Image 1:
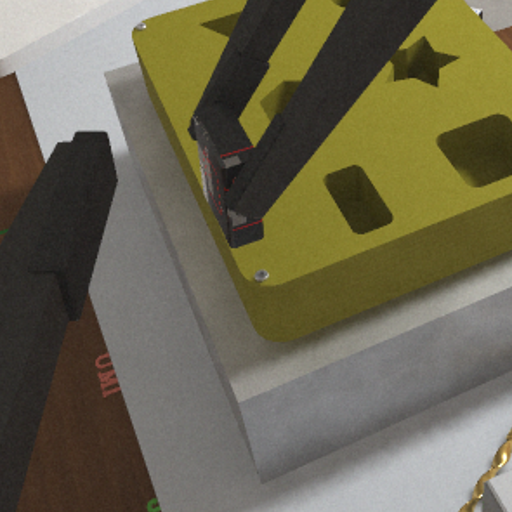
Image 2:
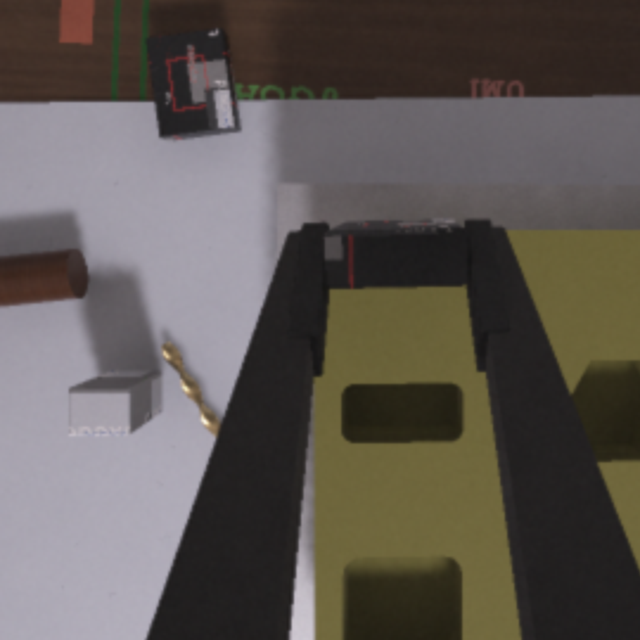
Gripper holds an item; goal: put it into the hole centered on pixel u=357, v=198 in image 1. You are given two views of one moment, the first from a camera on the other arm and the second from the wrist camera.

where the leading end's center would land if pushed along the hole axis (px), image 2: [399, 244]
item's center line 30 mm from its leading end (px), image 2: [397, 255]
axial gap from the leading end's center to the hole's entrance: 15.2 mm
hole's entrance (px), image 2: [402, 413]
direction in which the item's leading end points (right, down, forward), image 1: [-0.04, 0.72, 0.69]
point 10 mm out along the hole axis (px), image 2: [402, 421]
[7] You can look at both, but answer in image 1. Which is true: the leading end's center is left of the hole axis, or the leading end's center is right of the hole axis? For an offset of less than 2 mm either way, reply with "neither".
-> left
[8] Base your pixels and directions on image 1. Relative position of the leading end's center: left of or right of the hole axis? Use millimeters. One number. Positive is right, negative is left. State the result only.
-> -41.8
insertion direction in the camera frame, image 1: [0.05, 0.71, 0.70]
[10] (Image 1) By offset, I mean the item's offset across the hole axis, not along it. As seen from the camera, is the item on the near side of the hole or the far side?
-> near
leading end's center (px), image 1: [233, 214]
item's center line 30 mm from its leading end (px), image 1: [226, 147]
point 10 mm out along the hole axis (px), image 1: [355, 178]
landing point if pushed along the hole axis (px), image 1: [240, 244]
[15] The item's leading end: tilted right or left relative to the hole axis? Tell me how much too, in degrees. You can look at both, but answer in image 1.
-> left, 4.8 deg
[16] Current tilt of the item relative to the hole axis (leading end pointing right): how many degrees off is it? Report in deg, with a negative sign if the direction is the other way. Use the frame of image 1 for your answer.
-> -4.8
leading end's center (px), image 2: [399, 244]
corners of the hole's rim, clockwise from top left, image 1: [319, 176], [358, 162], [396, 221], [356, 237]
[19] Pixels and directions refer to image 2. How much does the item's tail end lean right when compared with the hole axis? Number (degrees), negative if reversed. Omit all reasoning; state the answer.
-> -1.4
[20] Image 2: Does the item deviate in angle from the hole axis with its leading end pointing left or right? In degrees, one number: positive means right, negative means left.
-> +1.4
